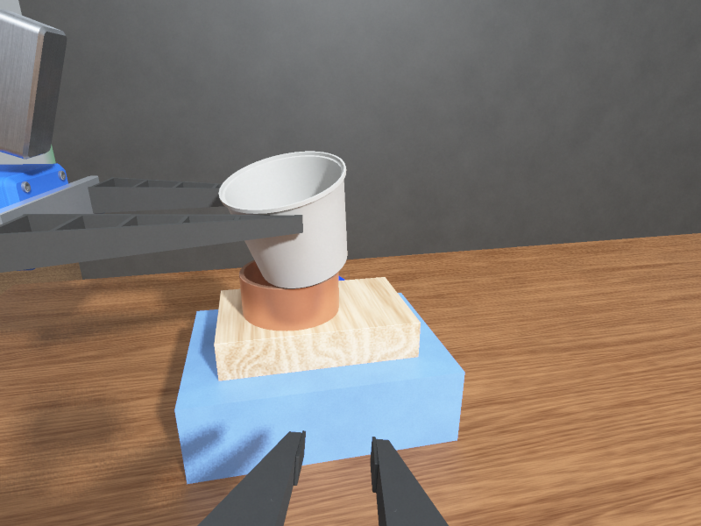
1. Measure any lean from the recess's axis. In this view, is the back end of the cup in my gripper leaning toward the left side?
Yes
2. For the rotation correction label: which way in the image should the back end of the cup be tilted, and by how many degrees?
Right, 11°
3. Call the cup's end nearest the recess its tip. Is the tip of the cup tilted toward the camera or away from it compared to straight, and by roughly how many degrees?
Away from the camera, 14°
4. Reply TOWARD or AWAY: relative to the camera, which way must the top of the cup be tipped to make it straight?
AWAY
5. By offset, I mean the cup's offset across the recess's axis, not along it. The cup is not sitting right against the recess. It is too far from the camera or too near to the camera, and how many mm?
Too near to the camera, by 10.8 mm.
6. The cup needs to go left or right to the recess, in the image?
Left
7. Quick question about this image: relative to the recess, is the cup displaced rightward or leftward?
It's displaced rightward.
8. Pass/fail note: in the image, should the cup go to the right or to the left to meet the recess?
To the left
